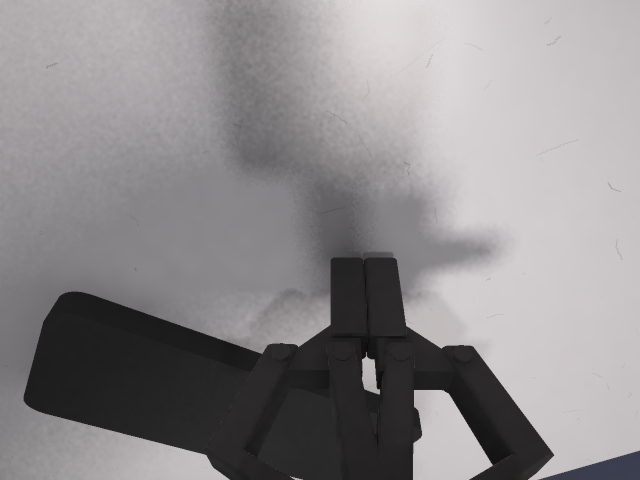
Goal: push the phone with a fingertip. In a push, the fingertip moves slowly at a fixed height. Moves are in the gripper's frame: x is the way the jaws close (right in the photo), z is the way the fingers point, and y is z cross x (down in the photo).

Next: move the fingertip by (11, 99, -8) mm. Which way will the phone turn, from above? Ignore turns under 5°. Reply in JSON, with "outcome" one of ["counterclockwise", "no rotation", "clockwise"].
{"outcome": "clockwise"}

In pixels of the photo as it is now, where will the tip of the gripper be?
(375, 426)

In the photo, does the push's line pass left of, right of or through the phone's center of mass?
Right of it
